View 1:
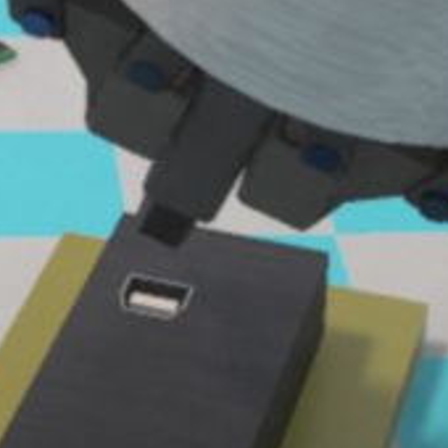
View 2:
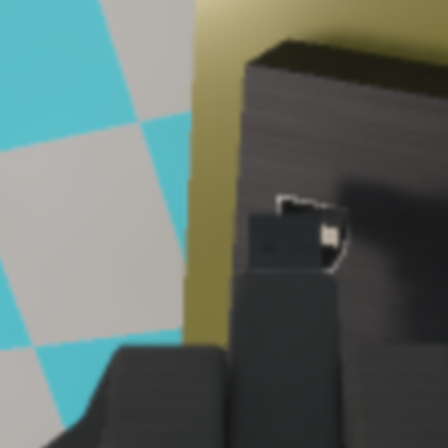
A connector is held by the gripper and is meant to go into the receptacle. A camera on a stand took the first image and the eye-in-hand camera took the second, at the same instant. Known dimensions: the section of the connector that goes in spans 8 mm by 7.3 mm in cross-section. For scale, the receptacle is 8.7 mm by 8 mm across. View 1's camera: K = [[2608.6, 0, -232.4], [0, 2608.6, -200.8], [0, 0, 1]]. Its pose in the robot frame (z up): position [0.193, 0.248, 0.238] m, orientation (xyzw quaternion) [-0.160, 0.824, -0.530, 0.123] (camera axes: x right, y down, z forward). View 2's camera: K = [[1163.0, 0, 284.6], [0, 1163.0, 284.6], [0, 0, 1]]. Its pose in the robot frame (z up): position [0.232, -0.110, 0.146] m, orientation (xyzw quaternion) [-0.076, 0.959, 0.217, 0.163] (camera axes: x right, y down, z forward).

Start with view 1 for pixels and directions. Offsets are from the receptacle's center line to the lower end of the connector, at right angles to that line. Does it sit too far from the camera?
Yes.
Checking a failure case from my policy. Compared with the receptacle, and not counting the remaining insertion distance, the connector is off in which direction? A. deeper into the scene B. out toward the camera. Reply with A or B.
A
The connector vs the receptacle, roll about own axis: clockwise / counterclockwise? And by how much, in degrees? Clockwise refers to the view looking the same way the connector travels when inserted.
counterclockwise, 1.0 degrees
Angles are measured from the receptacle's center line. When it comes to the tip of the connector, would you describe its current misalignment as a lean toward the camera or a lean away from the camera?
Away
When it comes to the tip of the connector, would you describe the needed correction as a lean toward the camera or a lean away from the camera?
Toward
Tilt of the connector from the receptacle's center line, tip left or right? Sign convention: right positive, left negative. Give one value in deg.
-15.3
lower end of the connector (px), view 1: (163, 222)
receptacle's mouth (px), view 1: (153, 297)
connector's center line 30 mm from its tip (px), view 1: (228, 105)
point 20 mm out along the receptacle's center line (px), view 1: (157, 176)
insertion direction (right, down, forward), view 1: [0.03, 0.91, 0.41]
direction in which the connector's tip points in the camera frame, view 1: [-0.17, 0.64, 0.75]
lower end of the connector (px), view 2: (285, 236)
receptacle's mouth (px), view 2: (311, 234)
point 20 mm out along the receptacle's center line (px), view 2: (250, 300)
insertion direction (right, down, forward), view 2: [0.35, -0.39, 0.85]
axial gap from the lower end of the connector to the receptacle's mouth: 10.2 mm
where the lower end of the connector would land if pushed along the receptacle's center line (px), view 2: (314, 206)
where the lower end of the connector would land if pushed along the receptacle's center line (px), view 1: (161, 282)
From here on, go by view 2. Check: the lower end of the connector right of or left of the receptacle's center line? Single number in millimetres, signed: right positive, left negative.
0.3
